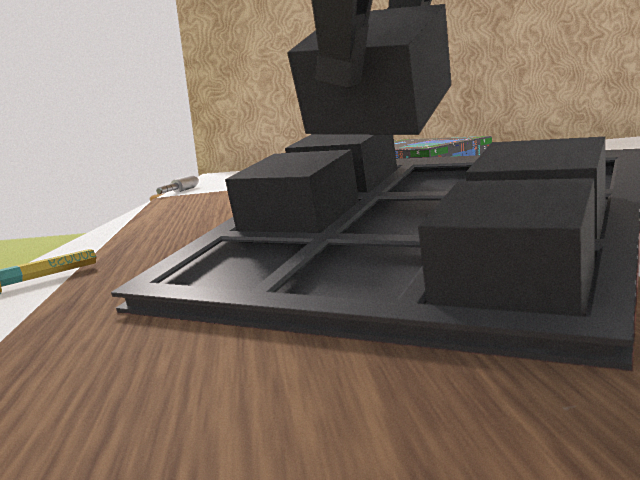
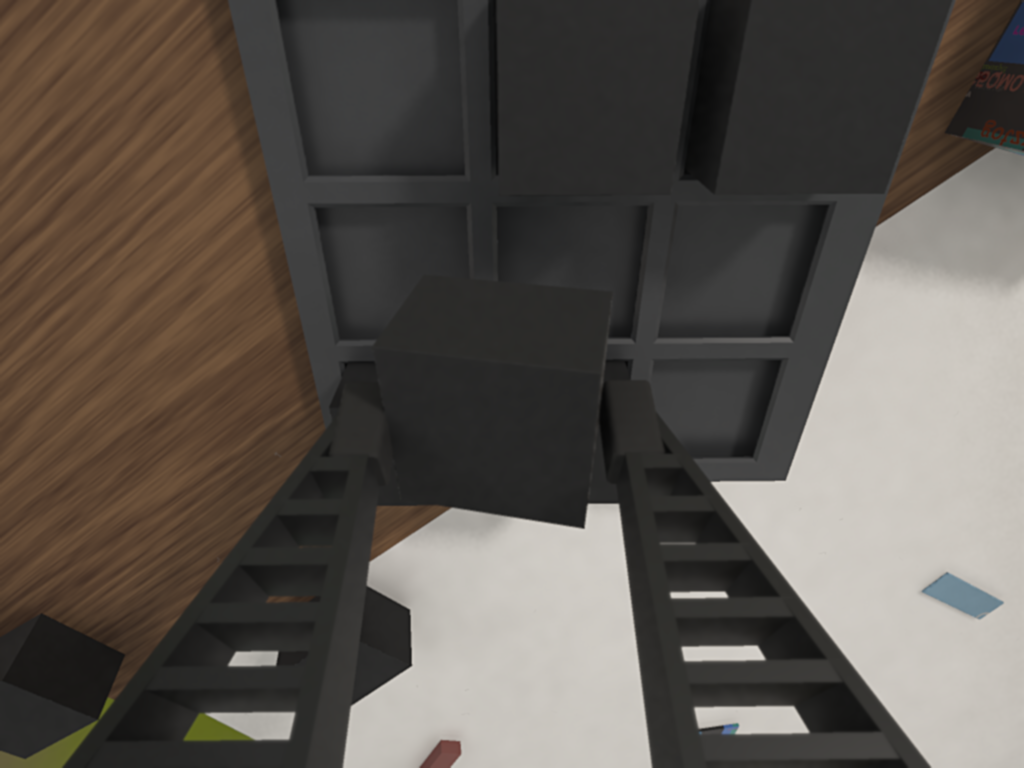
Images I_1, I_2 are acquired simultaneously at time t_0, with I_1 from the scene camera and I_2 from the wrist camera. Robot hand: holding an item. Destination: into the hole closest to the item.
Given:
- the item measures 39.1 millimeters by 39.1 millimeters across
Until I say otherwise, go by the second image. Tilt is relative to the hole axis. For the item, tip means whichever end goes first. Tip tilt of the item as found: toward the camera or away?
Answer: As found, the tip is tilted 2.1° toward the camera.
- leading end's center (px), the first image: (380, 109)
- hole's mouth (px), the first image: (407, 213)
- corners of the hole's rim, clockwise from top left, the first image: (338, 232), (378, 197), (472, 196), (443, 234)
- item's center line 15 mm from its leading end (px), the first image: (374, 66)
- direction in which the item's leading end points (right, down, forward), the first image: [0.19, 0.82, 0.54]
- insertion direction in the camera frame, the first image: [0.16, 0.92, 0.35]
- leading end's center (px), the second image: (516, 361)
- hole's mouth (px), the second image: (568, 278)
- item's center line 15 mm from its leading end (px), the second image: (501, 402)
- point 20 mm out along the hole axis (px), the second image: (576, 309)
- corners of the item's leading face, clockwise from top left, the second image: (424, 274), (613, 291), (596, 437), (439, 416)
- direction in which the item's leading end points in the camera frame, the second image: [0.21, -0.59, 0.78]
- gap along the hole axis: 44 mm
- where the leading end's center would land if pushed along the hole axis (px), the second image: (513, 282)
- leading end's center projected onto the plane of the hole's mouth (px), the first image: (395, 228)

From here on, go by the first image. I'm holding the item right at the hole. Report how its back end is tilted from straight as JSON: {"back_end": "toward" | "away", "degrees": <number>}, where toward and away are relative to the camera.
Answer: {"back_end": "toward", "degrees": 13.1}

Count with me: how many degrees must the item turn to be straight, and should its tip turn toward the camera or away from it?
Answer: 13.1 degrees, toward the camera.
